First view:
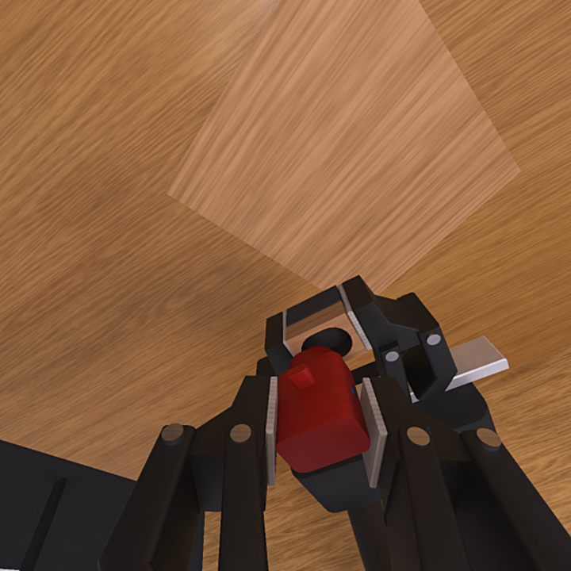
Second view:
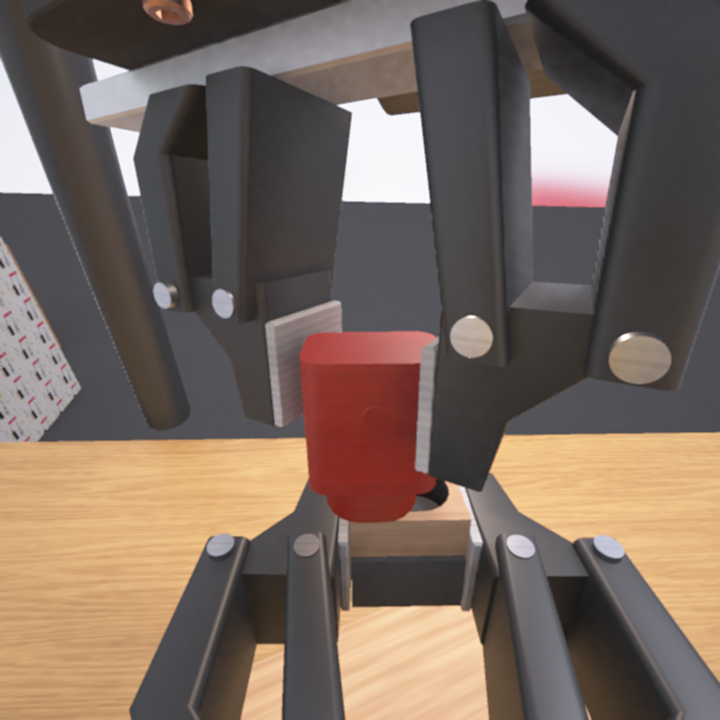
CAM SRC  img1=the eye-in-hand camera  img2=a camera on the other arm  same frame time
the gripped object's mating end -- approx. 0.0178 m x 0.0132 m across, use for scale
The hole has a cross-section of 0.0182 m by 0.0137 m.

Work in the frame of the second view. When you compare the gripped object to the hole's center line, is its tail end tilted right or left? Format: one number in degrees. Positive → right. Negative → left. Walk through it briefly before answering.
Tip at (370,498)
30 mm back along its center line: (371,359)
If it were straight, that would be at (371,356)
The difference has a component of 1.0 px right
At about 5.85 px/mm, that's 1.0 / 5.85 = 0.2 mm
Its tail end leans asin(0.2 / 30) = 0° that way
=> 0

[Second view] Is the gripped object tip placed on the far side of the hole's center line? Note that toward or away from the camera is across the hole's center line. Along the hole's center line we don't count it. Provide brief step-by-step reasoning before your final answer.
The second view: tip at (370,498), hole at (404,488)
The first view: tip at (313,362), hole at (326,346)
Let g be the gap along the axis, d the offset away from the second view's camera, and s the offset to the right in the second view
s ≈ -6.8 mm
In the second view it looks -2.5 mm out along the axis: 0.78 g + 0.63 d + 0.03 s = -2.5
In the first view it looks 4.7 mm out along the axis: 0.6 g - 0.78 d - 0.19 s = 4.7
Solving: g = 0.4 mm, d = -4.1 mm
=> No

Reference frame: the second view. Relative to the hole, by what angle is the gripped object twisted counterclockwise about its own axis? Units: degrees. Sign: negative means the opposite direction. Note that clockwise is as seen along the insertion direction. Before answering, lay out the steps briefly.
Across its tip, its midline runs from (329,498) to (412,497)
Matched to the hole, that would run from (329,498) to (412,497)
So it's rolled about 0°
=> 0

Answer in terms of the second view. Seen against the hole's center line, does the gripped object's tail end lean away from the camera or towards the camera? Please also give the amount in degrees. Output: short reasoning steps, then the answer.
Tip at (370,498)
30 mm back along its center line: (371,359)
If it were straight, that would be at (371,356)
The difference has a component of 2.3 px towards the camera
At about 2.03 px/mm, that's 2.3 / 2.03 = 1.1 mm
Its tail end leans asin(1.1 / 30) = 2° that way, so its tip points away from the camera
=> Towards, 2°

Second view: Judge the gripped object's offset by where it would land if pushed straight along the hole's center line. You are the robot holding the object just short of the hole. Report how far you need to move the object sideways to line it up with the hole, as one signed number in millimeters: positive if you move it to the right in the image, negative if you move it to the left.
+6.8 mm

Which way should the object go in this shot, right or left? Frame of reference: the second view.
It should go right.

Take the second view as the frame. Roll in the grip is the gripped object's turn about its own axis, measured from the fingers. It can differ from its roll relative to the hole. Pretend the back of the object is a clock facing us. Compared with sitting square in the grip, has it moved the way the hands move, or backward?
It has moved backward, 30°.

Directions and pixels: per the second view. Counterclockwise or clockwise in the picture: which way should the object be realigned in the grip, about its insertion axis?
clockwise

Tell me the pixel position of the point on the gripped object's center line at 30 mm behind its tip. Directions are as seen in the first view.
(322,438)

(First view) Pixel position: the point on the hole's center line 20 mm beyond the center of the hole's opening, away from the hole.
(333,388)

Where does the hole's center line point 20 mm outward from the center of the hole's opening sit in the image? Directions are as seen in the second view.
(408,401)

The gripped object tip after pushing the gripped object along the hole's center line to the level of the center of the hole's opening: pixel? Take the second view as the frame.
(370,499)

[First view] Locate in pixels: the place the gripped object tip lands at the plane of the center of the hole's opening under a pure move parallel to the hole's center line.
(313,361)

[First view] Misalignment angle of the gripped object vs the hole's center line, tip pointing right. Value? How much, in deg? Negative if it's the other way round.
-1

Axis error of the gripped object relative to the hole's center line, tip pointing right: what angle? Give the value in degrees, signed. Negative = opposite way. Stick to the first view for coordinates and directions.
-1
